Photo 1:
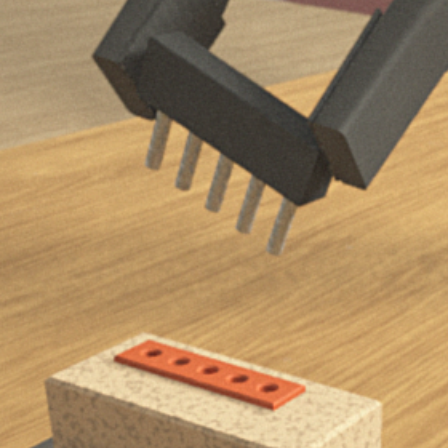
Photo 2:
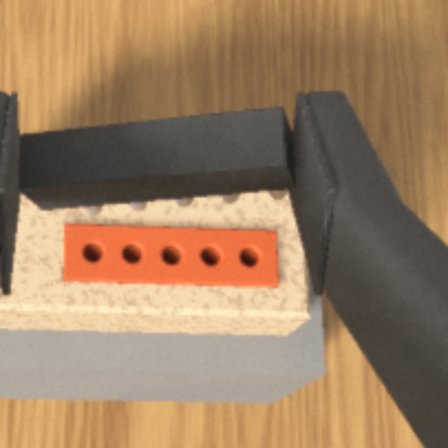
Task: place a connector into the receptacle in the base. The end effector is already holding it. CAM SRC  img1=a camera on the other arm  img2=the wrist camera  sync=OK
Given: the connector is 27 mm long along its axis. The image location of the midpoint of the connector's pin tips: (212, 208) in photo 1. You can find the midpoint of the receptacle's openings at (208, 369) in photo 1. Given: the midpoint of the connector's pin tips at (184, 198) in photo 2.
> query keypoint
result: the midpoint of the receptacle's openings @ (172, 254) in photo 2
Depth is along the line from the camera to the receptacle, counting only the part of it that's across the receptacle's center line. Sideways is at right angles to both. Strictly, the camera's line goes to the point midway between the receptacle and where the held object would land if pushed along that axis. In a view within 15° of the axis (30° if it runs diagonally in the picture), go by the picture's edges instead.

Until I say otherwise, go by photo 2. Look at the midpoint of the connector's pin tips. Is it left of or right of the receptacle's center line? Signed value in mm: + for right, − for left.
-3.2
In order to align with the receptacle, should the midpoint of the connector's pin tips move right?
Yes
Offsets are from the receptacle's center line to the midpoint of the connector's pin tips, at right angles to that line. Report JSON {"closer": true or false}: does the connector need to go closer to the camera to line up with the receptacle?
{"closer": false}
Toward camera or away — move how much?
2.0 mm away from the camera.
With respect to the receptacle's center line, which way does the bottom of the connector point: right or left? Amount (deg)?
18 degrees right
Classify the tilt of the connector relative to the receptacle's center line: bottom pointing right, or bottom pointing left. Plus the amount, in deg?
18 degrees right
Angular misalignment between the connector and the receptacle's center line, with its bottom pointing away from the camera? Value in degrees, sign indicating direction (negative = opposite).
12
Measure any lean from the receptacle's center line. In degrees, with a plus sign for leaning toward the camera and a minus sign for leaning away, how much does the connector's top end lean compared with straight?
+12°
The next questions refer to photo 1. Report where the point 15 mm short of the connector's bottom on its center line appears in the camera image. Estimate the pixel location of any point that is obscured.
(231, 143)
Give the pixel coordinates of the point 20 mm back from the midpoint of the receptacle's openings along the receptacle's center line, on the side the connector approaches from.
(202, 283)
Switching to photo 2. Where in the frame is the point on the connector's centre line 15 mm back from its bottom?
(164, 172)
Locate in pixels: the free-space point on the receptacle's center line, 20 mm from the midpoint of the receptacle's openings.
(189, 226)
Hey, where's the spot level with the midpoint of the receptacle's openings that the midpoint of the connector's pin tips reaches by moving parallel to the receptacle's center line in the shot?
(153, 254)
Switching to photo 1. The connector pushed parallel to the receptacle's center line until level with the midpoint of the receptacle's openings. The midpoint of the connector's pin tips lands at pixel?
(222, 373)
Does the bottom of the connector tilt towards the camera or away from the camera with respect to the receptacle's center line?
Away
